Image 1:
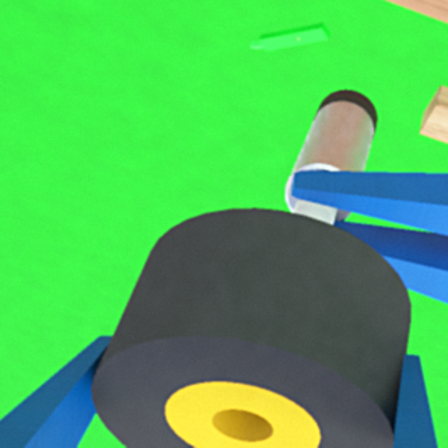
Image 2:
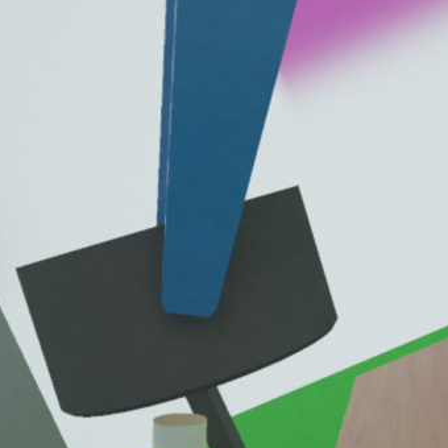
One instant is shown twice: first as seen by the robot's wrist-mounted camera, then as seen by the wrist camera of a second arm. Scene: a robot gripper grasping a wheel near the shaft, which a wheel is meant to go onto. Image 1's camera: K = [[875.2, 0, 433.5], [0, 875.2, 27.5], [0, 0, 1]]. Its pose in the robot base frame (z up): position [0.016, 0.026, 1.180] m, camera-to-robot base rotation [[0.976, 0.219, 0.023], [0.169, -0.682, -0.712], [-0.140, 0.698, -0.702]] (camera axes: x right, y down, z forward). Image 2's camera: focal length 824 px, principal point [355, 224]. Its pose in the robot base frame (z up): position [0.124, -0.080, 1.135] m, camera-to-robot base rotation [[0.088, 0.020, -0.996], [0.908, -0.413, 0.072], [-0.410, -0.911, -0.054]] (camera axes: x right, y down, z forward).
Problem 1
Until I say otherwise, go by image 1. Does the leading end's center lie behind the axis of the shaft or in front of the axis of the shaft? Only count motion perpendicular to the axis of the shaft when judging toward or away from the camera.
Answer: in front

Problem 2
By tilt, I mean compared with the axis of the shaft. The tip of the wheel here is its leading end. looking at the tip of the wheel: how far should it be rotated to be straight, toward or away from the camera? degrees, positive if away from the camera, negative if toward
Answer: +18°

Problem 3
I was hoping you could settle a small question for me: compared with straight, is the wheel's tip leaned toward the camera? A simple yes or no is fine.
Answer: Yes
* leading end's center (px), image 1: [280, 294]
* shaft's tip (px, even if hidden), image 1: [291, 280]
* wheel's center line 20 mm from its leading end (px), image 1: [243, 421]
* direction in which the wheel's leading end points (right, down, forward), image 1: [0.10, -0.60, 0.79]
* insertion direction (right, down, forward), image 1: [0.05, -0.32, 0.94]
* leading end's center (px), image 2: [204, 362]
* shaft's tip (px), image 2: [179, 419]
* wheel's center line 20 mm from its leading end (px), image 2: [163, 229]
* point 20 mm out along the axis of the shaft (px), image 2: [184, 279]
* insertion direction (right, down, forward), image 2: [-0.03, 1.00, 0.02]
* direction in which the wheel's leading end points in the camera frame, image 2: [0.28, 0.96, 0.06]
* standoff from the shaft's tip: 8 mm
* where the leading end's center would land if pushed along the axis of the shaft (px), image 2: [203, 418]
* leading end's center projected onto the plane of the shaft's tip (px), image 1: [290, 263]
